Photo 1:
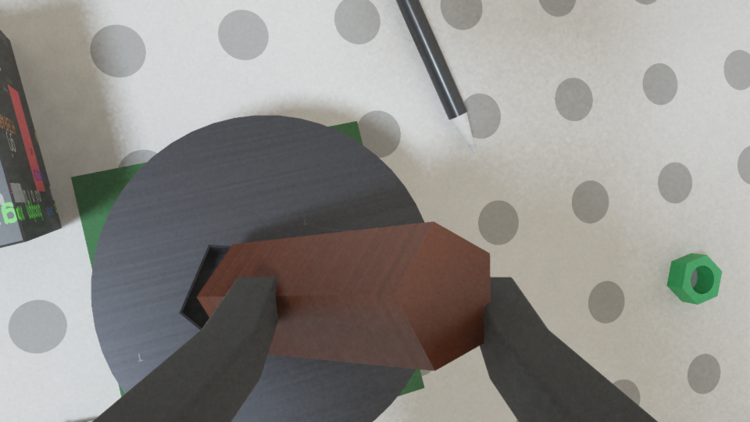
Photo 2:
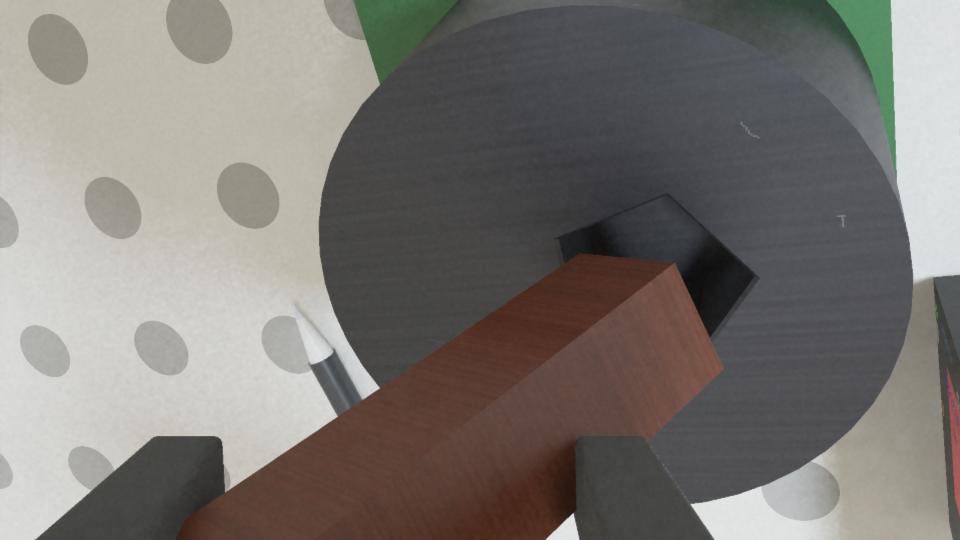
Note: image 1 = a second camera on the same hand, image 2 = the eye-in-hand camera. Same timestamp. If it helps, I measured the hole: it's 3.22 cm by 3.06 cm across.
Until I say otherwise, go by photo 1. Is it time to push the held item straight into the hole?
Not yet. Tilt the held item's back end 26° left, pivoting on its tip. Turn it 15° counterclockwise, as seen from its back end. Then push it straight in.
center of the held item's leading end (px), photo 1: (246, 297)
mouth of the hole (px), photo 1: (241, 296)
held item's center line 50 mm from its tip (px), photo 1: (367, 296)
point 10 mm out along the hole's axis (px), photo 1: (244, 296)
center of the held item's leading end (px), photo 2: (638, 328)
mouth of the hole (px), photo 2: (649, 285)
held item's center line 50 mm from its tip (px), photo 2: (411, 513)
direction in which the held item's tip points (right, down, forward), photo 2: [0.66, -0.41, 0.63]
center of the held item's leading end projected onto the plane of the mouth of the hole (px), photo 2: (647, 284)
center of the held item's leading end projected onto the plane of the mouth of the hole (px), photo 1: (242, 297)
